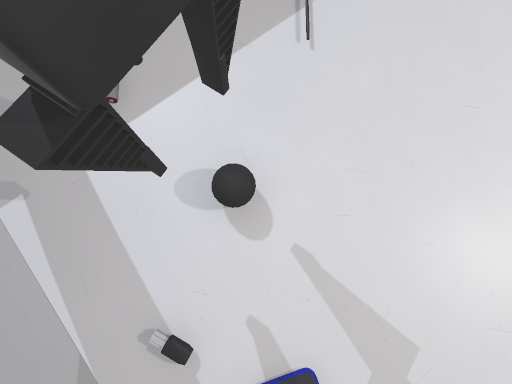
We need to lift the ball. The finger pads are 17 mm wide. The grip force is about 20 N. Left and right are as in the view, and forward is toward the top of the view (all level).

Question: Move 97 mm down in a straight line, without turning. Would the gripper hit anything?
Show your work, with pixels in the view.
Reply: Path of the gripper's tip: (185, 123) to (206, 166)
Height above the table: 118 mm to 21 mm
Nothing is in the way.
Answer: No
